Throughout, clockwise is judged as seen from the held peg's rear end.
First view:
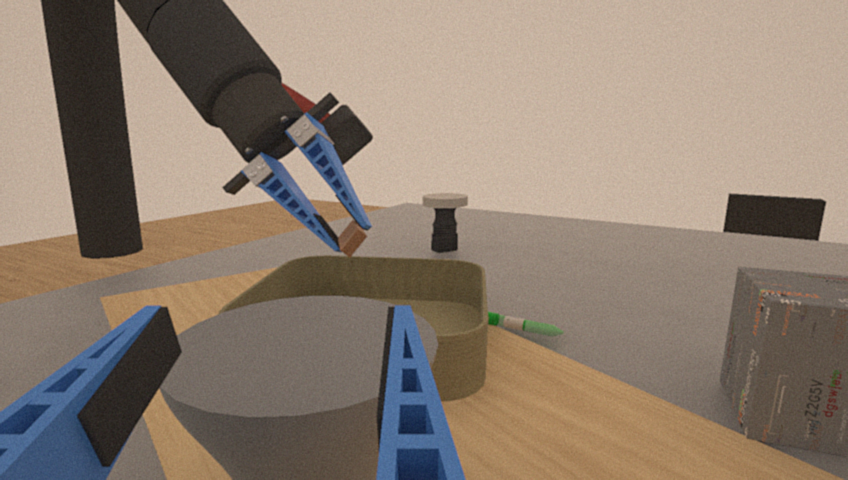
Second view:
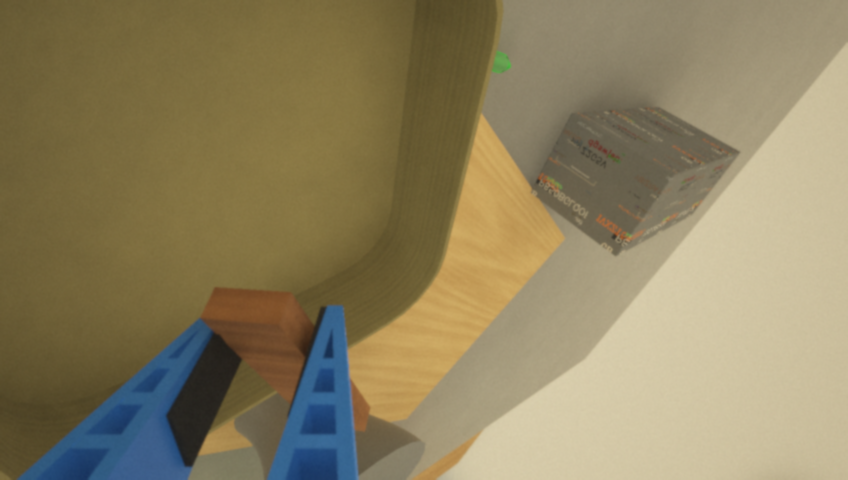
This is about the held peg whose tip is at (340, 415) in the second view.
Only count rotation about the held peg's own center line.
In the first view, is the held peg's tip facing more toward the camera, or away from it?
toward

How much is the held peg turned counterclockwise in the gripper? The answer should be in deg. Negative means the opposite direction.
-9.4
